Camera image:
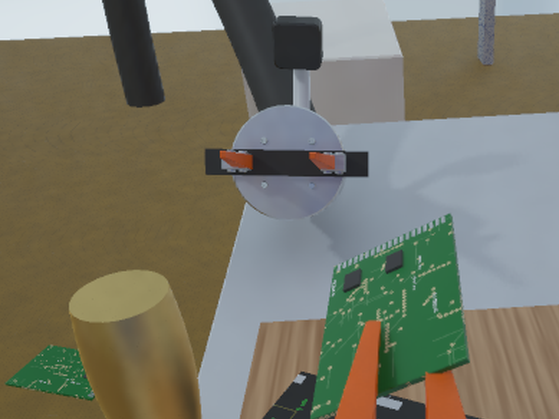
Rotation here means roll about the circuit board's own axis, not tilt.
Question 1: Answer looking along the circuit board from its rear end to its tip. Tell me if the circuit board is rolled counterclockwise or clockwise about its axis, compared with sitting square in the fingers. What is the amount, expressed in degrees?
29° counterclockwise

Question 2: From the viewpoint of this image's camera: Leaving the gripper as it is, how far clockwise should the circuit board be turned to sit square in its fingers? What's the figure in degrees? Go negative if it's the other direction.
29

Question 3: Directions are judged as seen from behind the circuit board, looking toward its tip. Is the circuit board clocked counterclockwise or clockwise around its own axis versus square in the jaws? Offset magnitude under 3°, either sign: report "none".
Counterclockwise

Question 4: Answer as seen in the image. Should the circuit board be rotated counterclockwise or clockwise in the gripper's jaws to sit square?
Clockwise
